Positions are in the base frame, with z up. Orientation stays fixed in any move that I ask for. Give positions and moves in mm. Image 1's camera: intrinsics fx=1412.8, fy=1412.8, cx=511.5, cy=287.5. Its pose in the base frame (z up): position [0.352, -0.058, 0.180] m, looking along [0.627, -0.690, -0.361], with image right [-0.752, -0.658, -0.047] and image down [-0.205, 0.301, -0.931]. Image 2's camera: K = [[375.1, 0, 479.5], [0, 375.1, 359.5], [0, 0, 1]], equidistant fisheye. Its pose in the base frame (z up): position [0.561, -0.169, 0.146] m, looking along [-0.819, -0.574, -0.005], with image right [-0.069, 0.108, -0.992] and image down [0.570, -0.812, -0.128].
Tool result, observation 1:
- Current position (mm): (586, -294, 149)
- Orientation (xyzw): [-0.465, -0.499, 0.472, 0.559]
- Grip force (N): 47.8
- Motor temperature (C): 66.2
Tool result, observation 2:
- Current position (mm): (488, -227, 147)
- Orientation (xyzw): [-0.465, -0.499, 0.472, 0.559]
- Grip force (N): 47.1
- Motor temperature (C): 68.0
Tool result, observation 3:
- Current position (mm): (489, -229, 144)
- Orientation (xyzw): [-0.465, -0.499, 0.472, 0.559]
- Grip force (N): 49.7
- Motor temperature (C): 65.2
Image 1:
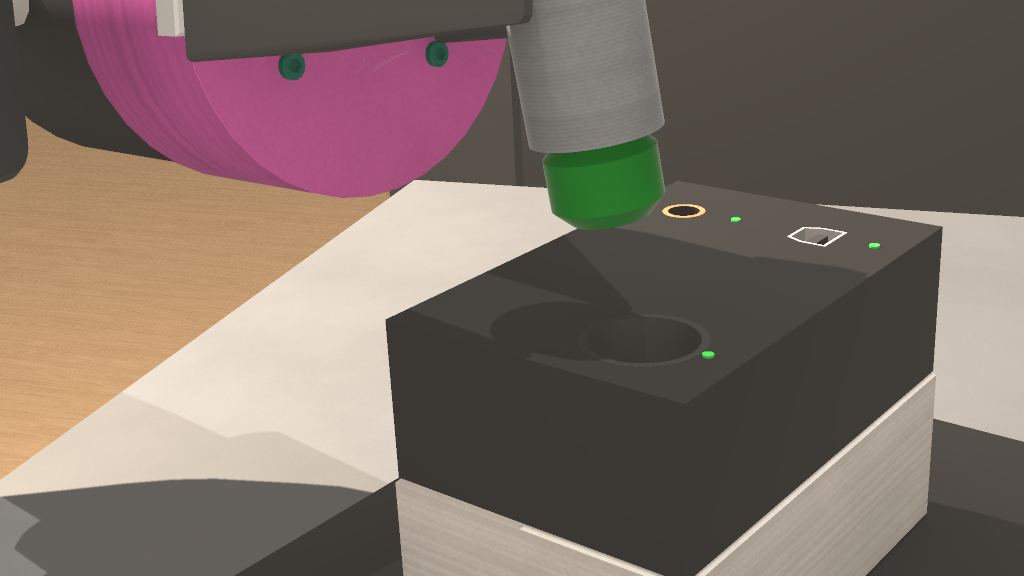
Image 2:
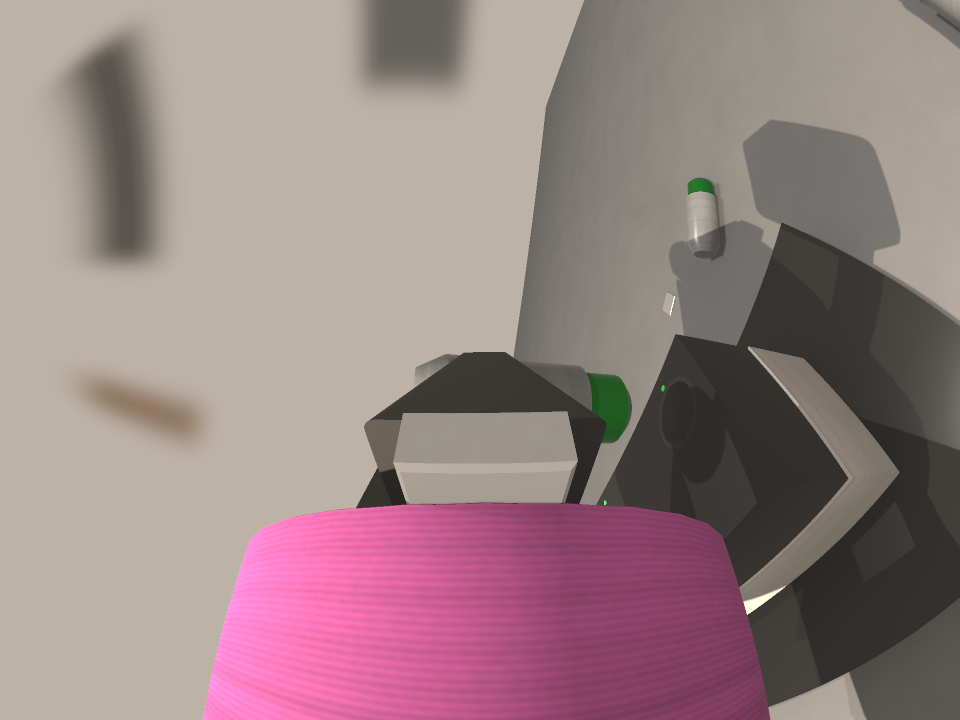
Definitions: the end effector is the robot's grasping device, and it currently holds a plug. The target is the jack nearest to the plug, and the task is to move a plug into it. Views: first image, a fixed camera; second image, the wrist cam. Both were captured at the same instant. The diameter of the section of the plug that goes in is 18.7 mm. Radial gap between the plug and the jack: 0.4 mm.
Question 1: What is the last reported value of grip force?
49.7 N
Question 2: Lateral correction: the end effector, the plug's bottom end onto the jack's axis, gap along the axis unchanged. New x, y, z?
(485, -232, 144)
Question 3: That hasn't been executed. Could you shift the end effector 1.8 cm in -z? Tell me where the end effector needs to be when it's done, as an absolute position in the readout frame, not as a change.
(489, -229, 126)
